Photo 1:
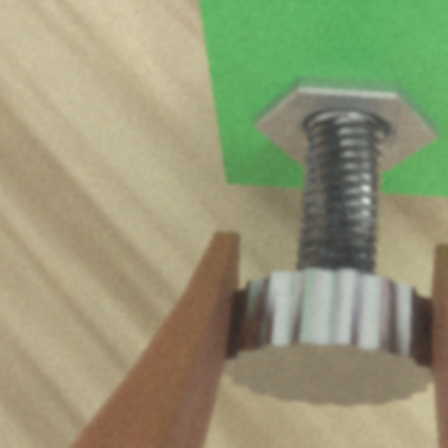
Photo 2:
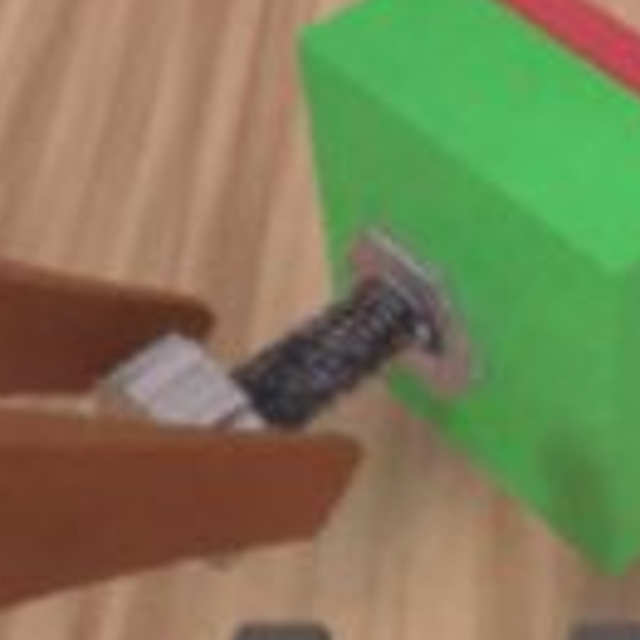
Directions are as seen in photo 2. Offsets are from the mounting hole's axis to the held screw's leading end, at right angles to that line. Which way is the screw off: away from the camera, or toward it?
toward
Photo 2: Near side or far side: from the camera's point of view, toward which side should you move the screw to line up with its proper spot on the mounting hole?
Far side
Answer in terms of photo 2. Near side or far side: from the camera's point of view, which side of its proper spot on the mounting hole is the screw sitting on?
Near side
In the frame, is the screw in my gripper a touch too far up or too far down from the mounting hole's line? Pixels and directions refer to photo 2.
up
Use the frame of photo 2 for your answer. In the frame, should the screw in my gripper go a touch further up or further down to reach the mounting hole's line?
down
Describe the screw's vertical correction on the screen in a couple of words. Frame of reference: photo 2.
Move it down
